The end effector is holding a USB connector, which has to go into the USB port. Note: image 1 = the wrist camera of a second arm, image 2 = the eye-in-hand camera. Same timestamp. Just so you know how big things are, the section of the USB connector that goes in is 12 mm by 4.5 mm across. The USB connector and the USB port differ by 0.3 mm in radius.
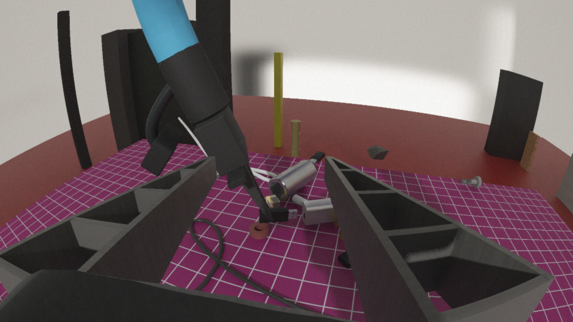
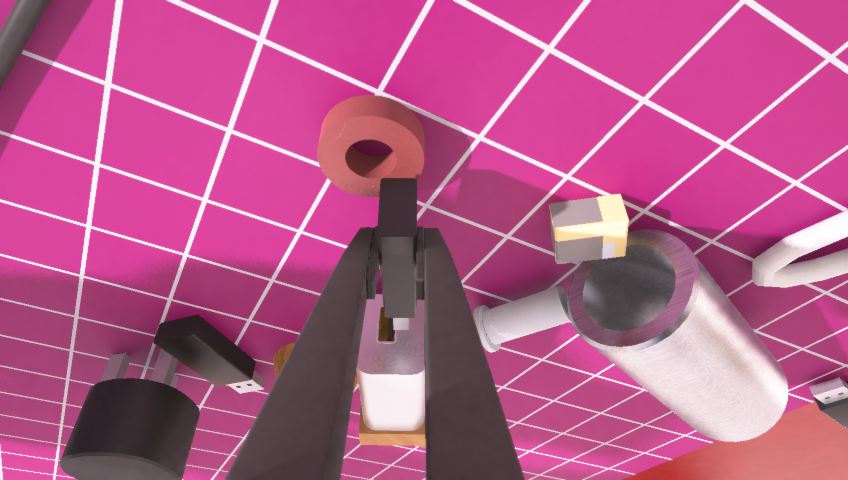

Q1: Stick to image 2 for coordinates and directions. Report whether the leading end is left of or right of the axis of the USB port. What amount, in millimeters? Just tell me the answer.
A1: 4.5 mm right

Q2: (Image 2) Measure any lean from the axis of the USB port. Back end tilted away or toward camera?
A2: toward

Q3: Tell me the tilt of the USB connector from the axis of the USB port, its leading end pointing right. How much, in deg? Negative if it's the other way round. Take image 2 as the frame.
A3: 1

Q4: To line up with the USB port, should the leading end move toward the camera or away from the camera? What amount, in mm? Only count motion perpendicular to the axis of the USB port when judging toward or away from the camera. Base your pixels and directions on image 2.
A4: 1.8 mm away

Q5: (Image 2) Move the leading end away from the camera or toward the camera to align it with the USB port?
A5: away
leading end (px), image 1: (296,213)
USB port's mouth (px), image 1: (304,216)
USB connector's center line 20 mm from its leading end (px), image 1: (281,214)
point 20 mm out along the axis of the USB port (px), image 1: (289,217)
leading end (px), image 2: (401,312)
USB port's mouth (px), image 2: (387,324)
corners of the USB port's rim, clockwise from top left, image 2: (380,307), (395,307), (394,341), (377,341)
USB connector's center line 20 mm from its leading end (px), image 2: (400,275)
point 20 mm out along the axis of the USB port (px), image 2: (385,286)
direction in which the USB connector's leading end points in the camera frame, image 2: [-0.01, 0.60, 0.80]
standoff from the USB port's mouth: 9.0 mm
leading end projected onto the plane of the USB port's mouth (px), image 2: (401,328)
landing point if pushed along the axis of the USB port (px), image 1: (303,213)

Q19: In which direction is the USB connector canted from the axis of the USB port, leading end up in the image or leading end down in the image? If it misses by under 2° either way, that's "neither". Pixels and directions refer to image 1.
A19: down

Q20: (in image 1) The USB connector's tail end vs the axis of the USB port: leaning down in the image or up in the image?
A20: up
